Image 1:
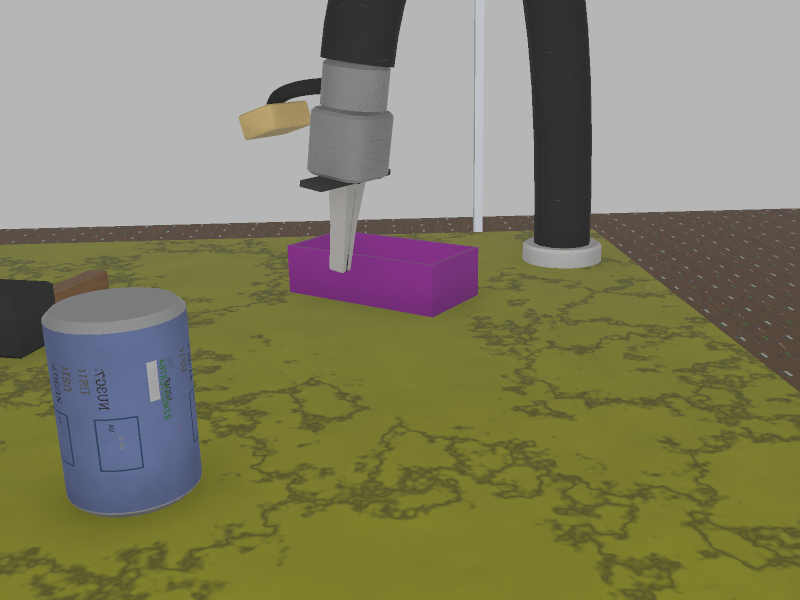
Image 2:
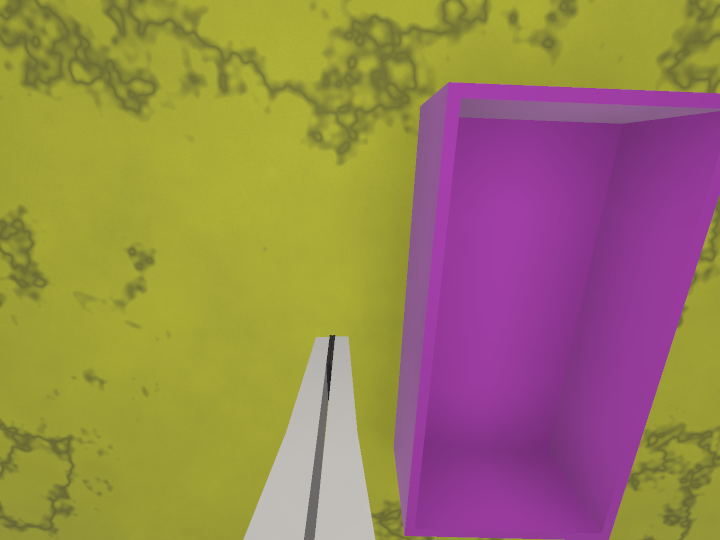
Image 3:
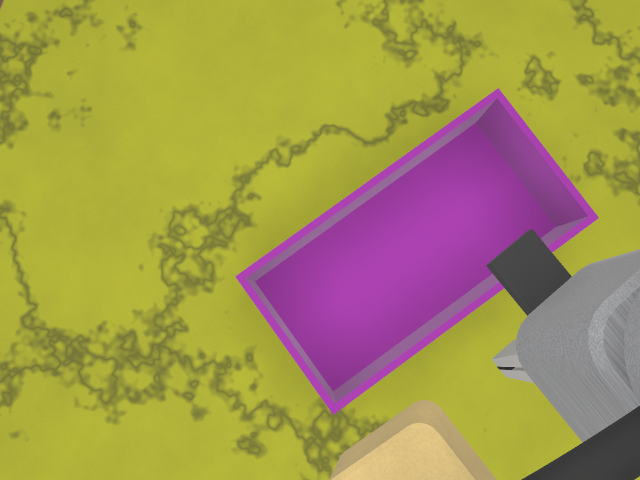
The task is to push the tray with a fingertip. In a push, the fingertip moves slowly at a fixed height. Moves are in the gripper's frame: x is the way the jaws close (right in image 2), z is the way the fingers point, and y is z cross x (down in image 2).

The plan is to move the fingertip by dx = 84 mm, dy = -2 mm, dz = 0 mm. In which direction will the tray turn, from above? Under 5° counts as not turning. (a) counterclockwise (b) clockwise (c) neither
c

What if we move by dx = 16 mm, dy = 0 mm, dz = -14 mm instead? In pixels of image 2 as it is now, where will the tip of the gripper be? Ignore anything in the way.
[377, 377]
